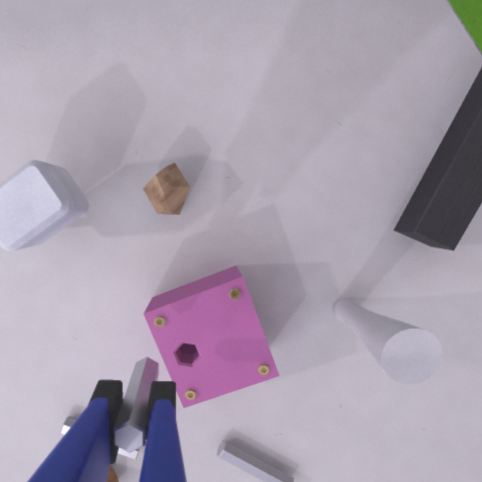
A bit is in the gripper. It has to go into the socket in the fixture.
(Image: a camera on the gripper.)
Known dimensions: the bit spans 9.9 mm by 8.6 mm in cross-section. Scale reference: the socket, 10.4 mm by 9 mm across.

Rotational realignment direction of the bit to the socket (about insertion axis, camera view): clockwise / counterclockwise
counterclockwise
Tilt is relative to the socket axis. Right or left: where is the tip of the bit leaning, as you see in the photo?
left
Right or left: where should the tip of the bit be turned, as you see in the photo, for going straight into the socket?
right
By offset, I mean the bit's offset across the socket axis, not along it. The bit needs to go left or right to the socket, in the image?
Right
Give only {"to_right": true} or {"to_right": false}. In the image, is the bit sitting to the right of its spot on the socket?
{"to_right": false}
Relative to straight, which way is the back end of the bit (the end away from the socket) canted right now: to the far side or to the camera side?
Far side
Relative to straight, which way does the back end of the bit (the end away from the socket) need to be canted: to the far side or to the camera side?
Camera side
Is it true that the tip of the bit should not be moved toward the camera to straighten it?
Yes
